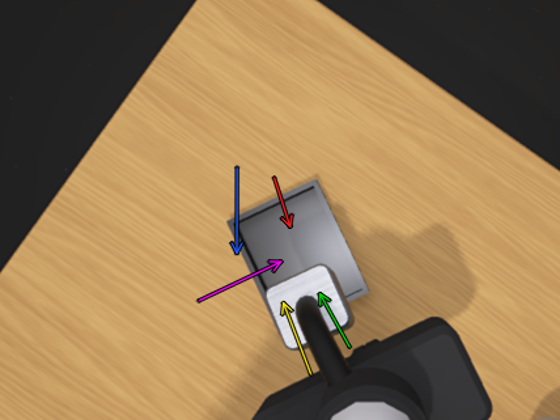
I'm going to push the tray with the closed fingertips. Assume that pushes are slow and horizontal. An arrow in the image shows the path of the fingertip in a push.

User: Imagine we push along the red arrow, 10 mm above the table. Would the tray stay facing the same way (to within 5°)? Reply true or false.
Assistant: true
